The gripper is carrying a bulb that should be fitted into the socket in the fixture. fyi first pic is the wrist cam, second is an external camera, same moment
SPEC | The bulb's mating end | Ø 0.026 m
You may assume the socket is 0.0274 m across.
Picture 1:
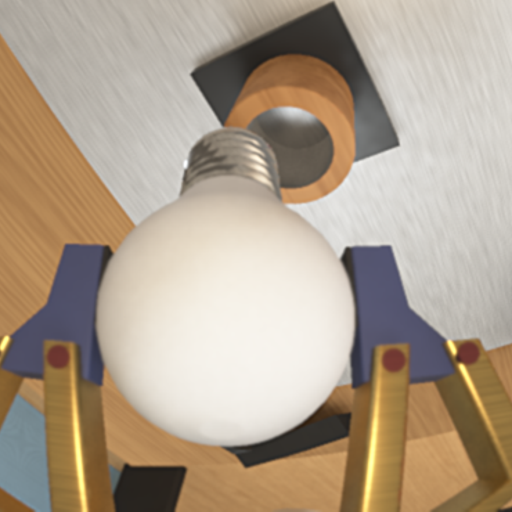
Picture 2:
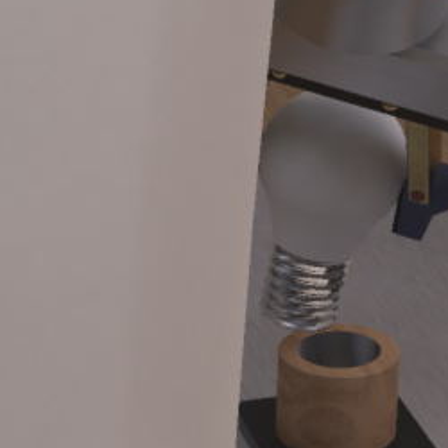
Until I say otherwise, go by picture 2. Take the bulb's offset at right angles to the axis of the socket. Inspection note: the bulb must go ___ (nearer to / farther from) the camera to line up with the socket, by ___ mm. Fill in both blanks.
Nearer to, 2 mm
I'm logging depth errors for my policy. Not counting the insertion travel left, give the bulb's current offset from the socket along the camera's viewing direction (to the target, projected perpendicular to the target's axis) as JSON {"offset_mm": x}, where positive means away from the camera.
{"offset_mm": 2}
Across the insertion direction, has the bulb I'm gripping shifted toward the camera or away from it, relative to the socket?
It has shifted away from the camera.
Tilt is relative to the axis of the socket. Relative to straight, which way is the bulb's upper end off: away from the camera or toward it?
Its upper end is off toward the camera.
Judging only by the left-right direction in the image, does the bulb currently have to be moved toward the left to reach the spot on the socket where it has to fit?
No
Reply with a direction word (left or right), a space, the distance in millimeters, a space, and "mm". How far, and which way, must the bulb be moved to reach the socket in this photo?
right 14 mm
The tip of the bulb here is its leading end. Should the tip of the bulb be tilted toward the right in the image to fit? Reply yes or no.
yes
